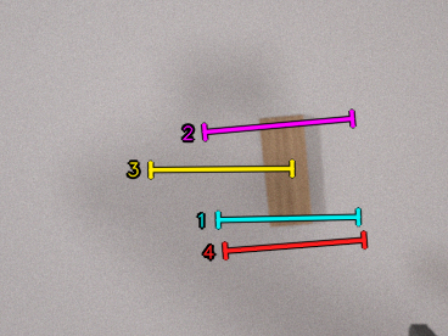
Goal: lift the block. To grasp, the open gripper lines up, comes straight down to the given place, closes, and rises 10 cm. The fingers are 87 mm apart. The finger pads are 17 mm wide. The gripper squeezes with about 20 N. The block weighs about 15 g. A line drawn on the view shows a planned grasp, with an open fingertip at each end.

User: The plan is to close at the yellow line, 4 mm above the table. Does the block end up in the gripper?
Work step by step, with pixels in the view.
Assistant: Open fingertips: (150, 169) and (292, 168)
Way in: a finger hits the block at (291, 159).
Answer: No
